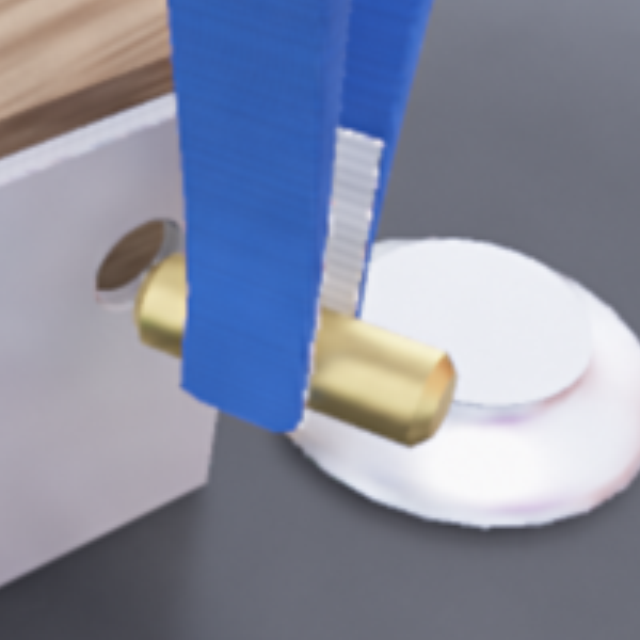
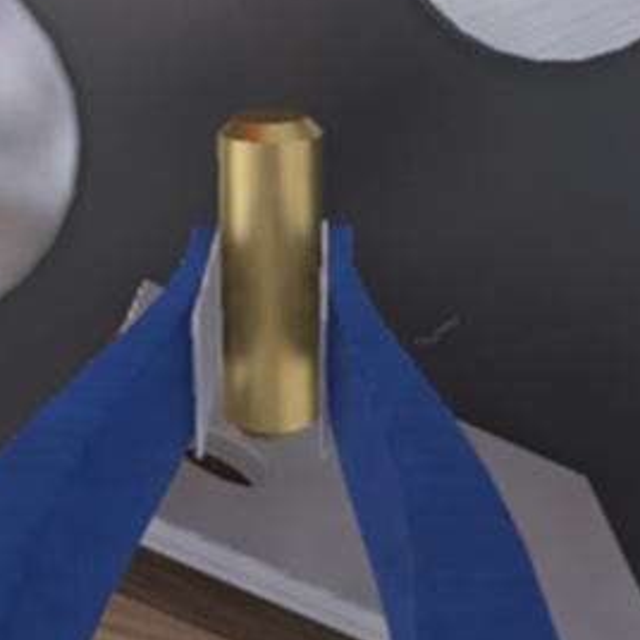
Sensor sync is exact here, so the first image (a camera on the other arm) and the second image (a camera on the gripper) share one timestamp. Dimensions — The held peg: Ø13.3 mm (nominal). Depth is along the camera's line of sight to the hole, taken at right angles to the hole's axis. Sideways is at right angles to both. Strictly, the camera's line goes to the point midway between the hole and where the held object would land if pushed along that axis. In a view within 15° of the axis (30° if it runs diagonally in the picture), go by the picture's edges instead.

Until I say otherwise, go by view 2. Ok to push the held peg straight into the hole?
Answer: No. Swing the held peg's tail end 25 degrees right and 7 degrees away from the camera, pivoting on its tip. Shift the held peg 4.5 mm left and 2.0 mm away from the camera. Then push it straight in.
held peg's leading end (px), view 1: (149,294)
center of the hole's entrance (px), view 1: (140,265)
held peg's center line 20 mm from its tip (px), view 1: (284,345)
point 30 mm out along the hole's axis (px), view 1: (276,397)
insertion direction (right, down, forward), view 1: [-0.54, -0.60, 0.59]
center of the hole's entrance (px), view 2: (222,453)
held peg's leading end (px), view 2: (273,424)
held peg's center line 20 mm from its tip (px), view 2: (272,281)
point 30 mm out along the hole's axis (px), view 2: (315,258)
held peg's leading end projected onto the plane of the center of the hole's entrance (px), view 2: (249,473)
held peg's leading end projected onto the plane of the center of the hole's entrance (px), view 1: (116,262)
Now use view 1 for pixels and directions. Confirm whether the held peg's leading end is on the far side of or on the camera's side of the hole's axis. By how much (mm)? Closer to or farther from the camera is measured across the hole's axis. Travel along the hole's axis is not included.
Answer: 4.5 mm to the camera's side
